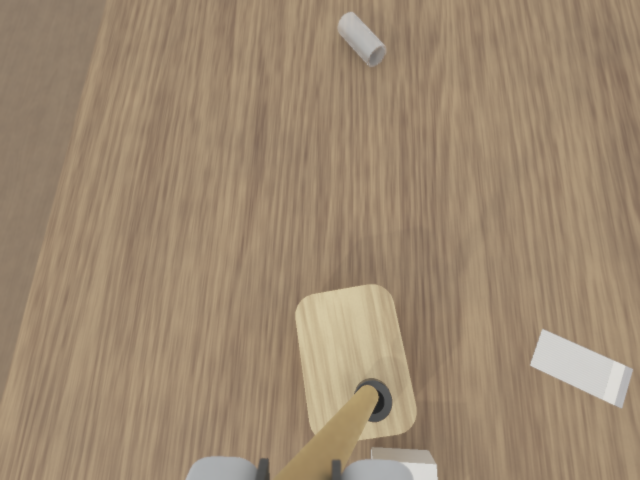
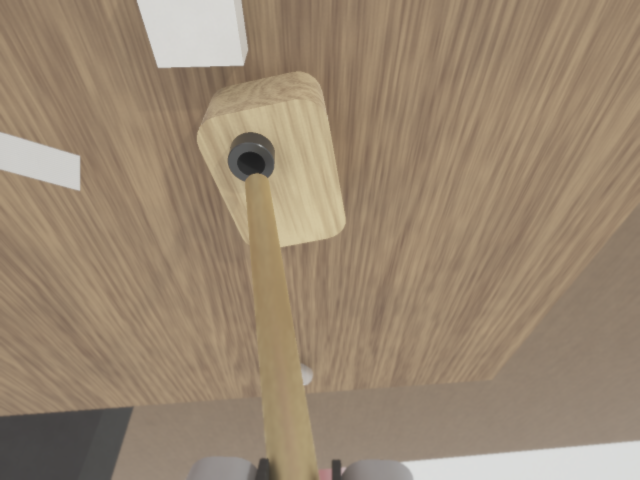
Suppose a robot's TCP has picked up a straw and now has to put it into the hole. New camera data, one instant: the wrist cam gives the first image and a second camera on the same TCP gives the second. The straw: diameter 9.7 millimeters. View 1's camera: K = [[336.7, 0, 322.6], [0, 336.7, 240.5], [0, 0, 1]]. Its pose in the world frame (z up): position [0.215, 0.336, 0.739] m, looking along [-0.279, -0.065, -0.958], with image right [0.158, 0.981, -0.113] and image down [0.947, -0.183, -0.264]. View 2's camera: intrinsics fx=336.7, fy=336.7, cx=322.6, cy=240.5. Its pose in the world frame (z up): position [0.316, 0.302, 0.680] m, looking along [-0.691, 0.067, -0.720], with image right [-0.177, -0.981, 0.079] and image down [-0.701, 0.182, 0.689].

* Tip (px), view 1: x=367, y=396
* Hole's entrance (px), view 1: x=372, y=401
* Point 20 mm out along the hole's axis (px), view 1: x=374, y=409
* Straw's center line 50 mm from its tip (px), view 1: x=350, y=420
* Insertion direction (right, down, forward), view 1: [0.11, 0.26, 0.96]
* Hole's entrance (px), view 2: x=251, y=164
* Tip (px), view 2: x=257, y=184
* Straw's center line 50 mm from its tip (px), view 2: x=268, y=278
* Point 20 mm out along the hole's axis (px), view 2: x=247, y=192
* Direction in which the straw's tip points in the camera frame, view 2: [-0.21, -0.68, 0.70]
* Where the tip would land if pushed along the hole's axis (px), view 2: x=258, y=171
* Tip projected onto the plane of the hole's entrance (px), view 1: x=367, y=392
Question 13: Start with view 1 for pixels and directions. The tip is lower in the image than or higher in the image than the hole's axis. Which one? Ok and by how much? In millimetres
Higher, 3.7 mm
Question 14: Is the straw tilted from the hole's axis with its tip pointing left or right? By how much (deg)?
Right, 7°
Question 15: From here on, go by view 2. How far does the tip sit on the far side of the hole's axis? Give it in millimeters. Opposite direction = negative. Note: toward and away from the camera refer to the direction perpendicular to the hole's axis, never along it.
3.0
